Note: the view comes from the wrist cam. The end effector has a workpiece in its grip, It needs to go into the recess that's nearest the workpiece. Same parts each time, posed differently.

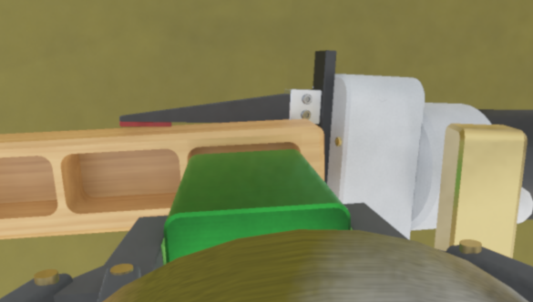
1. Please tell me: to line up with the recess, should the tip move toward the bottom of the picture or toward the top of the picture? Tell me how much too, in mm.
0.0 mm
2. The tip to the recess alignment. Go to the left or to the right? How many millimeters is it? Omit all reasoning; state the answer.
0.0 mm
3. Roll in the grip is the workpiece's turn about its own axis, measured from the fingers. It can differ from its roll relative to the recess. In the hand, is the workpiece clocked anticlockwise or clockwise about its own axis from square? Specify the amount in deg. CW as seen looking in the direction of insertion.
0.0°

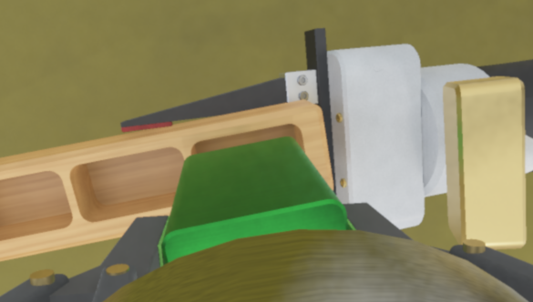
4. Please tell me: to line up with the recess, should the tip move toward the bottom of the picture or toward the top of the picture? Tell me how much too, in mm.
Up, 2.0 mm
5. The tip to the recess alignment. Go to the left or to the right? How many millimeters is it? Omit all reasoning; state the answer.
Right, 3.0 mm
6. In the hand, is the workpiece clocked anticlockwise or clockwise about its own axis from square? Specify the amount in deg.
Anticlockwise, 8.1°

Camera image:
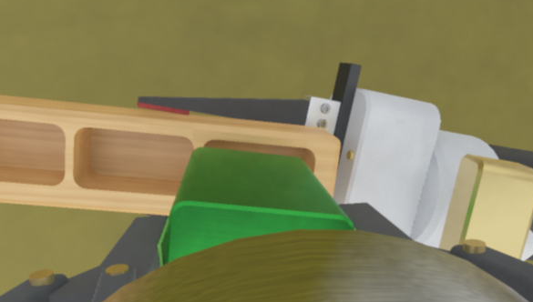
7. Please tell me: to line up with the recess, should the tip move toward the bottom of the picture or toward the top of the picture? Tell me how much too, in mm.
Up, 0.4 mm
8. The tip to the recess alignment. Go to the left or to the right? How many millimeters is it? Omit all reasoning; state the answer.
Right, 5.1 mm
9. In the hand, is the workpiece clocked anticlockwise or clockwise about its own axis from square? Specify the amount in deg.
Clockwise, 9.4°

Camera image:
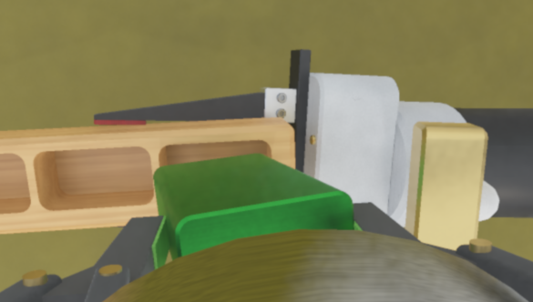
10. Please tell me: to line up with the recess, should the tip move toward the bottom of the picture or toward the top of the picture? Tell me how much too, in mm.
Up, 3.2 mm
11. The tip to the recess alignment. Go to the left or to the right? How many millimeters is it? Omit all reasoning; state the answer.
Right, 0.8 mm
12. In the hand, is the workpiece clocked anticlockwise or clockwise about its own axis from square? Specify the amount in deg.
Anticlockwise, 2.8°

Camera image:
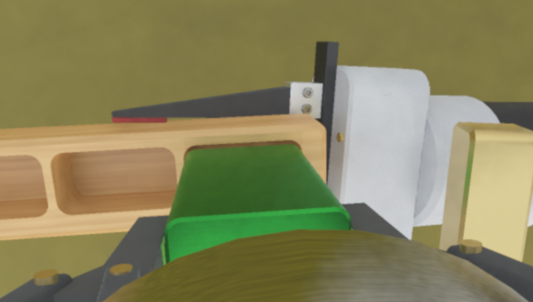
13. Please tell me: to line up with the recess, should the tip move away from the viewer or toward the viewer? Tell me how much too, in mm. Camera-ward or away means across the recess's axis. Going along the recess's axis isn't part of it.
0.0 mm
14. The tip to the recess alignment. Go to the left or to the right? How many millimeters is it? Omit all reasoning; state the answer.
Right, 0.1 mm
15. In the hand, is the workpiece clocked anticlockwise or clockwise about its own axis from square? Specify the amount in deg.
0.0°

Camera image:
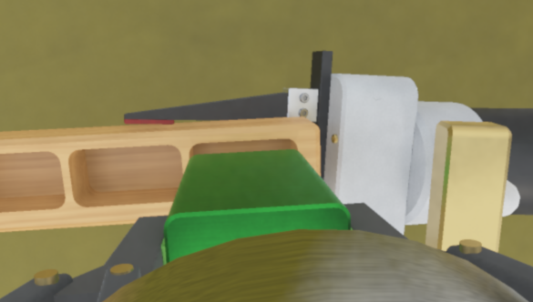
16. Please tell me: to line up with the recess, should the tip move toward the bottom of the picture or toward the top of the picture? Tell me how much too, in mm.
0.0 mm
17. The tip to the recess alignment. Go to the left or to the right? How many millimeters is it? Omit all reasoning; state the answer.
0.0 mm
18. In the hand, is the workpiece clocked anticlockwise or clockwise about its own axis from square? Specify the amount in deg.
0.0°

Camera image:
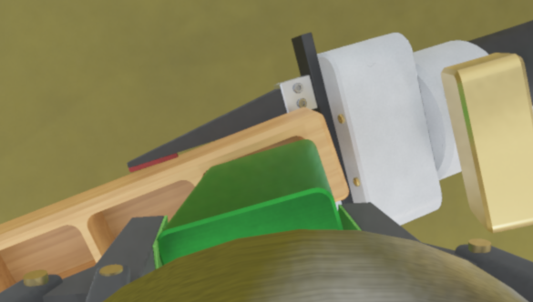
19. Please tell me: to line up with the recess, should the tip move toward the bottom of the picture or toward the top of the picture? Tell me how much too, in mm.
Down, 2.7 mm
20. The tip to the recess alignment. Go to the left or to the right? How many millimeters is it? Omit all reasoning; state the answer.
Left, 0.8 mm
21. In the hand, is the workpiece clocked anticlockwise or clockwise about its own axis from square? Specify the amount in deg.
Anticlockwise, 14.7°

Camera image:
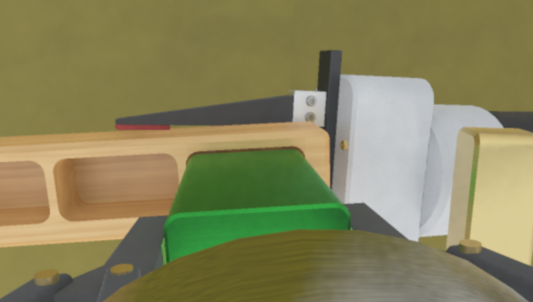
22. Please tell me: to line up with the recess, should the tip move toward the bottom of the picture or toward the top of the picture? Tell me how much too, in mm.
Down, 0.1 mm
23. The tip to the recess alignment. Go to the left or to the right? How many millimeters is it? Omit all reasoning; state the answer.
Right, 0.2 mm
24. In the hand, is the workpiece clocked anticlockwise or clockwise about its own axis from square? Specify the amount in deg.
0.0°
